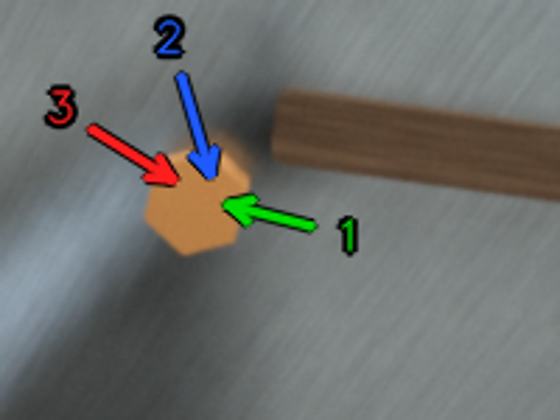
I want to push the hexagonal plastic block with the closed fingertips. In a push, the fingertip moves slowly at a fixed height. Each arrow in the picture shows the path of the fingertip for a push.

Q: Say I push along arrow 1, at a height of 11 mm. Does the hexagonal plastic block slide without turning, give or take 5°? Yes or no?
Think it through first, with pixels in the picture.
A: The push goes from [311, 226] to [228, 205].
In the picture, it goes mostly left.
The center of mass is at [198, 197].
The push's line passes through the center of mass.
Pushing left, through the center of mass, slides it with almost no turn.
Answer: Yes
